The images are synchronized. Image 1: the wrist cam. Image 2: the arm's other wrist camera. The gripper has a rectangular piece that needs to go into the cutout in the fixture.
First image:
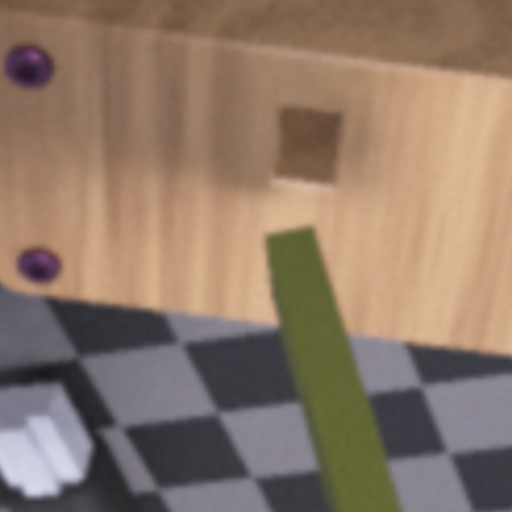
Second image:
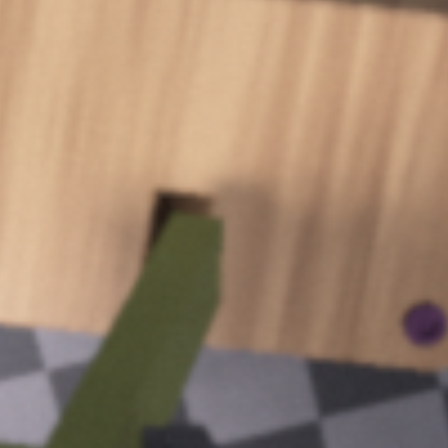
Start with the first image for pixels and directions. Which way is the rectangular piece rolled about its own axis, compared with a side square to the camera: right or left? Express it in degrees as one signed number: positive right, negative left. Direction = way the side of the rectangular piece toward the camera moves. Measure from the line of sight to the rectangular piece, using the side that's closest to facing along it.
7.0
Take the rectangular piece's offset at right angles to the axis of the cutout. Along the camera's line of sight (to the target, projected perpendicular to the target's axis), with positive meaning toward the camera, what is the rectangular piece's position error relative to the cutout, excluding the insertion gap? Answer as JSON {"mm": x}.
{"mm": -3.3}
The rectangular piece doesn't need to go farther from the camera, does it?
No, it doesn't.
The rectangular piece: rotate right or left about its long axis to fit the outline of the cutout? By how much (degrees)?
Right, 8.3 degrees
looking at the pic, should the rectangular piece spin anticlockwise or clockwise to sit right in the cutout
clockwise
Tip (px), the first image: (291, 260)
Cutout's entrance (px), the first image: (306, 149)
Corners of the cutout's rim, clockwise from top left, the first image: (280, 108), (341, 116), (332, 189), (274, 181)
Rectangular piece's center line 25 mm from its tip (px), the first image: (353, 470)
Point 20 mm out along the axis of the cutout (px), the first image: (280, 297)
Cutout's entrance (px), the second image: (177, 238)
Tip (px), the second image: (197, 257)
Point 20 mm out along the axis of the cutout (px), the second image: (206, 329)
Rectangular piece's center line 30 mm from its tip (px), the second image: (125, 404)
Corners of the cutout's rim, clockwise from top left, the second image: (156, 190), (214, 197), (198, 284), (141, 278)
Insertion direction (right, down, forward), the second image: [-0.04, -0.26, 0.96]
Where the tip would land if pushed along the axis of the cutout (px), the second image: (180, 207)
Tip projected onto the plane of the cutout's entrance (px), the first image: (306, 174)
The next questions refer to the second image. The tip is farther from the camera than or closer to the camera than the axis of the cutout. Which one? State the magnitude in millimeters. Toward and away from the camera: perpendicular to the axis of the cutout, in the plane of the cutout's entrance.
Closer, 3.1 mm
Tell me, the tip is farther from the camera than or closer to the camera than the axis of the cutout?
Closer
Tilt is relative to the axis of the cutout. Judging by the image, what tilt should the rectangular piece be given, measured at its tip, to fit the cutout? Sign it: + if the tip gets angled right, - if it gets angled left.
-17.1°
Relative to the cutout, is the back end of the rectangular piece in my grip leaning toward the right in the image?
No
